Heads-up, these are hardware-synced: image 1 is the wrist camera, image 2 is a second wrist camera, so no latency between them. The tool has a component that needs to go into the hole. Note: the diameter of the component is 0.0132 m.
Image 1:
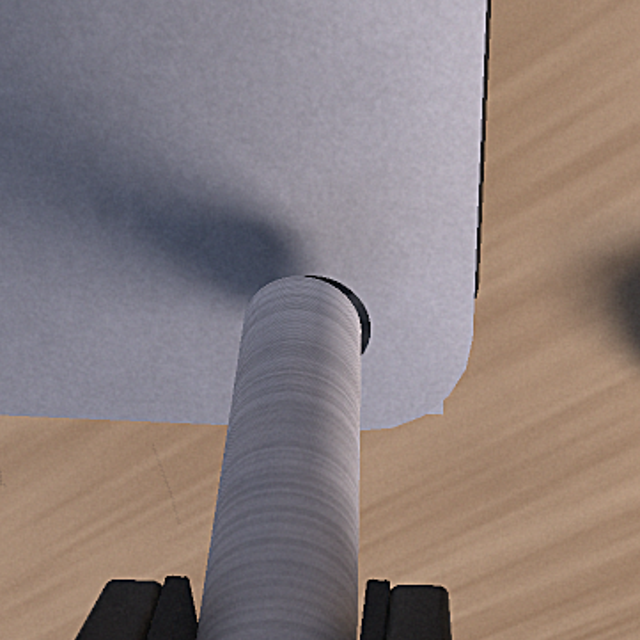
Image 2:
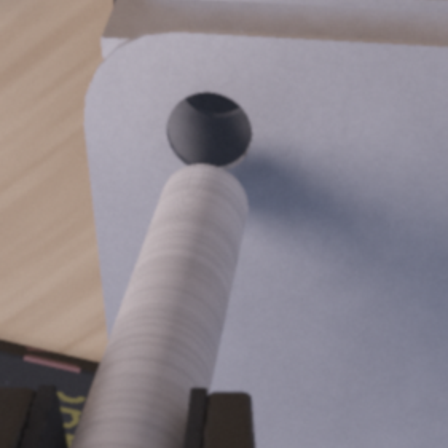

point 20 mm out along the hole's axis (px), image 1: (296, 416)
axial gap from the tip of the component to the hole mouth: 11.4 mm
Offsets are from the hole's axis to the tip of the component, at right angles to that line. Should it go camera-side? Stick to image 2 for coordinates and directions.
Yes.
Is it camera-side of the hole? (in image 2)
No.
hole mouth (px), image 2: (209, 133)
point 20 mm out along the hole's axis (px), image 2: (200, 199)
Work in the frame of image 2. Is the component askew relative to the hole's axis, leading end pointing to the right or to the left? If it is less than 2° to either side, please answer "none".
right
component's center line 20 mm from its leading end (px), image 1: (294, 431)
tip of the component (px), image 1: (302, 329)
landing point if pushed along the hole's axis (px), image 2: (210, 168)
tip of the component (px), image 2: (205, 204)
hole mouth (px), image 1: (316, 325)
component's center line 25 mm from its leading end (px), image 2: (177, 300)
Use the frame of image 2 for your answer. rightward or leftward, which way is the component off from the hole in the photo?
rightward
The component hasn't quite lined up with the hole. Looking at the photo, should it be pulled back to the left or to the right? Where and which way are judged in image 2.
It should be pulled back to the left.
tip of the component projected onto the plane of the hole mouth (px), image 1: (314, 282)
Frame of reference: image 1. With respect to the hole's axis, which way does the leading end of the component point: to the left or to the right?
left
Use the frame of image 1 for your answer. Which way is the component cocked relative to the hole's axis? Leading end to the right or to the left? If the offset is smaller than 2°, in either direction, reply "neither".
left
